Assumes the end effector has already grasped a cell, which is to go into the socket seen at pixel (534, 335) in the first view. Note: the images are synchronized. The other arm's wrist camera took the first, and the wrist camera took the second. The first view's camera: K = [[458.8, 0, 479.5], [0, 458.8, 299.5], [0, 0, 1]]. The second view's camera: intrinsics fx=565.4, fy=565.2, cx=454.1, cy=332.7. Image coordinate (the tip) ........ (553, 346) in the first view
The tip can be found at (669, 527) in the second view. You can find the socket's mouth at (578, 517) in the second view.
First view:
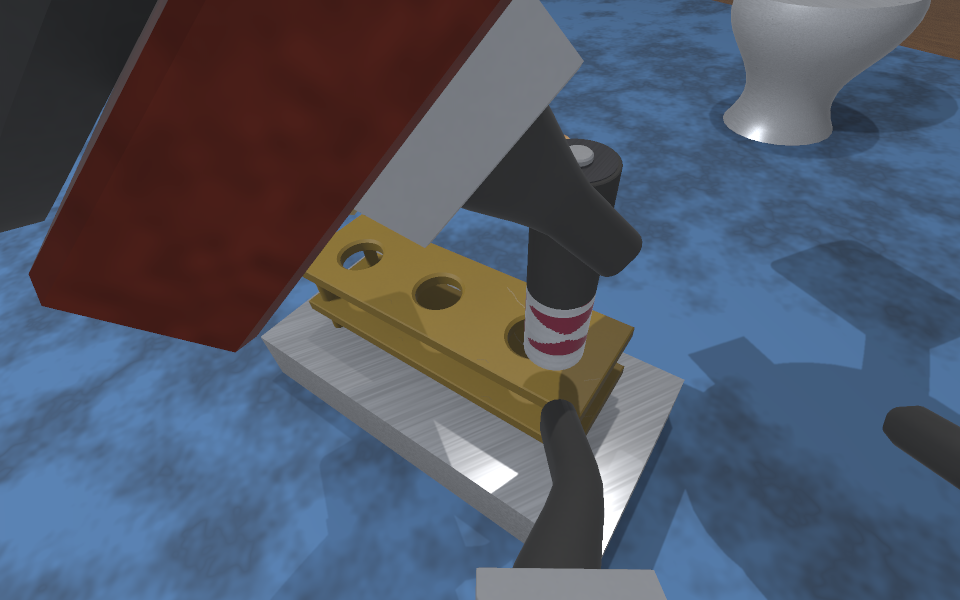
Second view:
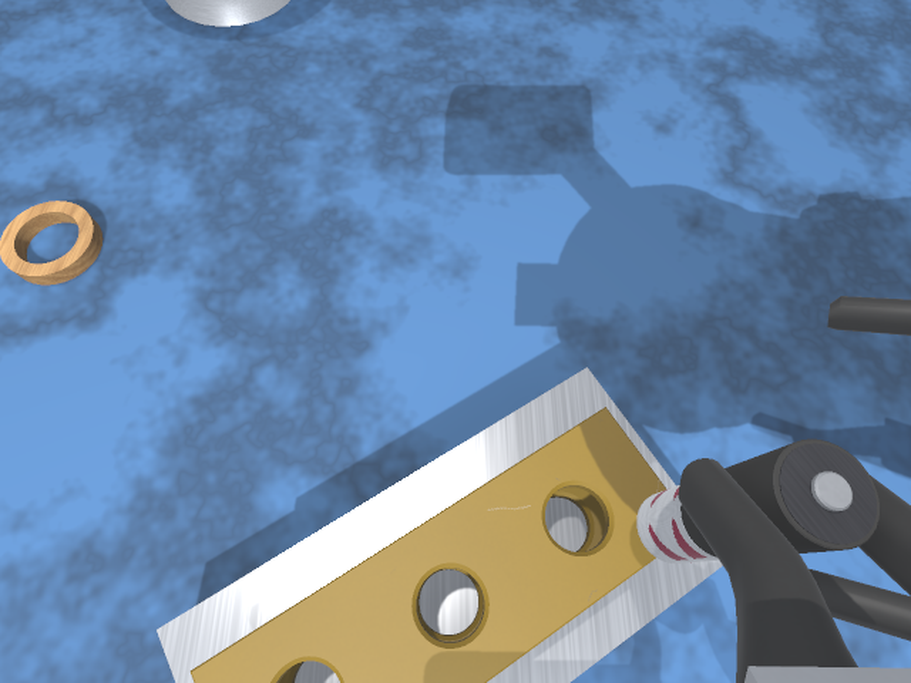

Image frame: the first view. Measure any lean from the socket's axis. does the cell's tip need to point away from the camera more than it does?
no

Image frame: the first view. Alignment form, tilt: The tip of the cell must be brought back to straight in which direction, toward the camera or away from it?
The tip must be brought back 2° toward the camera.

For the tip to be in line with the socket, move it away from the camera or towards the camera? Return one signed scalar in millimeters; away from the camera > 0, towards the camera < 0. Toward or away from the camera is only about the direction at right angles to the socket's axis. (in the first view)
15.3

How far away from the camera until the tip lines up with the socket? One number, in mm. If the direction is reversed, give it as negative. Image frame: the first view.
15.3
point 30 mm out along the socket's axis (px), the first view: (536, 255)
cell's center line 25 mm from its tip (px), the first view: (562, 271)
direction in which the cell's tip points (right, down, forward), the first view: [0.04, 0.67, 0.74]
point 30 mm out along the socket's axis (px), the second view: (613, 500)
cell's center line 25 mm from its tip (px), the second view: (730, 513)
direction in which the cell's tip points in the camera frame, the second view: [-0.07, 0.41, 0.91]
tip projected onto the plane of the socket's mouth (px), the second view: (645, 532)
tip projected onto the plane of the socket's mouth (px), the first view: (550, 381)

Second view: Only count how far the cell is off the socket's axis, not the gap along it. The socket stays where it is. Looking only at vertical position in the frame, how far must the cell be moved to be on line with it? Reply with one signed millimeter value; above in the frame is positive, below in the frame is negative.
+7.9 mm

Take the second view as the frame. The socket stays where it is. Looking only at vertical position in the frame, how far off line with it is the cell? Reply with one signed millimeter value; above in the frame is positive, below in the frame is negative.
-7.9 mm
